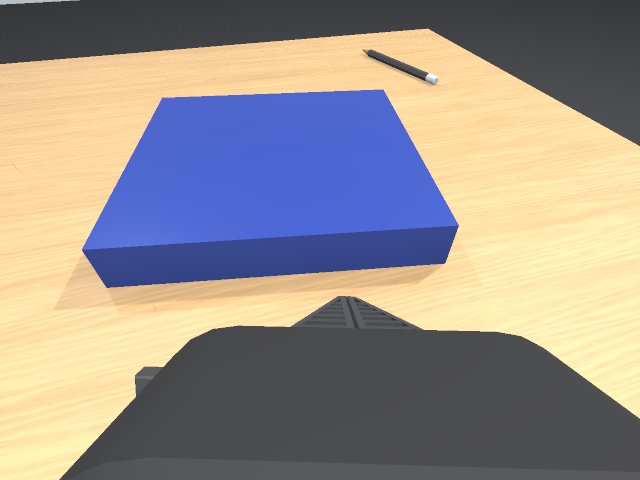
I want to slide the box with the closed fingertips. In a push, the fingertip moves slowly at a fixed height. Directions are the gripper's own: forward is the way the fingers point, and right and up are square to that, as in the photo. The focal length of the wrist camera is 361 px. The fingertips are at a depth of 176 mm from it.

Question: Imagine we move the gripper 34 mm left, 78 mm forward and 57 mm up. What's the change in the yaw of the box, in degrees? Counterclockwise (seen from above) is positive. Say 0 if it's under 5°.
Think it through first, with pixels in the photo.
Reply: The push goes from (346, 307) to (291, 188).
In the photo, it goes mostly up.
The center of mass is at (277, 165).
The push's line passes through the center of mass.
Pushing up, through the center of mass, slides it with almost no turn.
Answer: 0
